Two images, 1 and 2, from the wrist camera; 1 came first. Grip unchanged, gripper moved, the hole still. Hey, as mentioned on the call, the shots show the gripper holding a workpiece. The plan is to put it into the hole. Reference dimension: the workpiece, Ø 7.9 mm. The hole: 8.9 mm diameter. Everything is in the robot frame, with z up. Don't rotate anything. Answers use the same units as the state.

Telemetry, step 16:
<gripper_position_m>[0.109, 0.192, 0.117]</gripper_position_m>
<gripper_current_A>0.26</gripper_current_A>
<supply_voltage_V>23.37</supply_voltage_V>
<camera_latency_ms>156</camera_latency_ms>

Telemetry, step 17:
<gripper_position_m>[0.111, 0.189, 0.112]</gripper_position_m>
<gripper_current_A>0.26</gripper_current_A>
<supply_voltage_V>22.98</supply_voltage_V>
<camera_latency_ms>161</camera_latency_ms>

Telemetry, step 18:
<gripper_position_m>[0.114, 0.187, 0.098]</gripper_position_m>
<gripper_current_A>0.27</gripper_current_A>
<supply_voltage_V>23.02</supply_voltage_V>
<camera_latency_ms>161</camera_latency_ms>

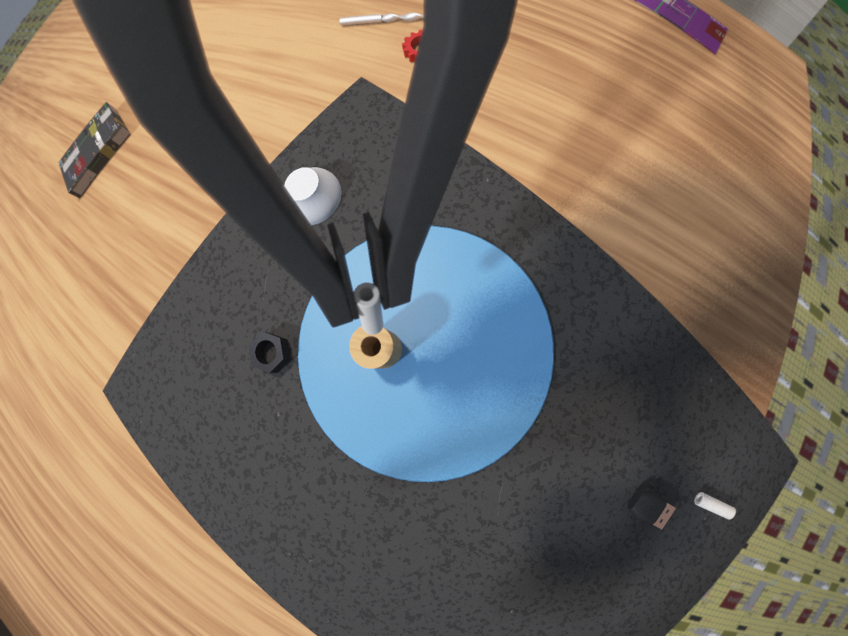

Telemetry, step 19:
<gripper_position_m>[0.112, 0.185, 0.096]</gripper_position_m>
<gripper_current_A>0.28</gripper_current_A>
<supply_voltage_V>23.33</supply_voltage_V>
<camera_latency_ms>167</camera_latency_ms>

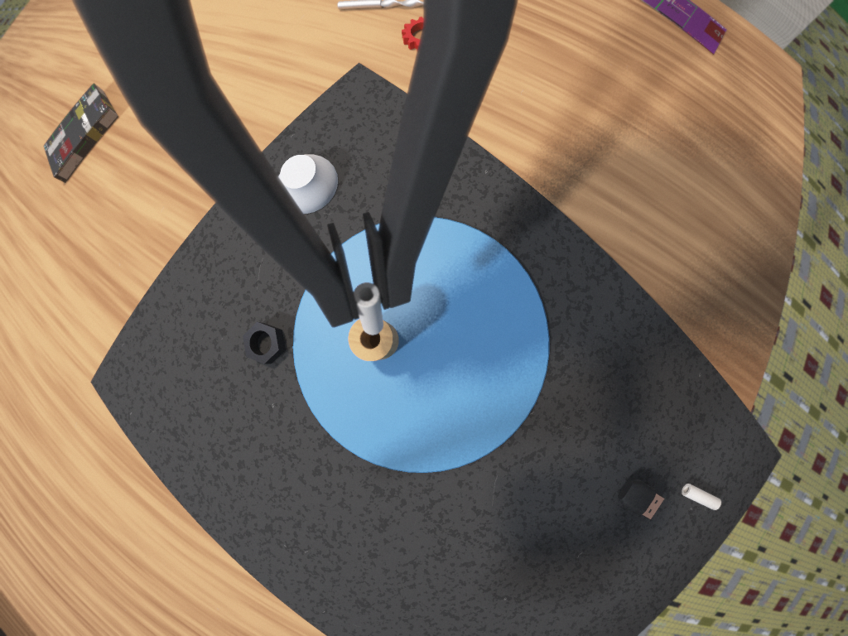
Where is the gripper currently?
[0.112, 0.185, 0.096]
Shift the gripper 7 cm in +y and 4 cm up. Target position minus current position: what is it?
[0.000, 0.070, 0.040]
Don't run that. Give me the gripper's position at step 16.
[0.109, 0.192, 0.117]
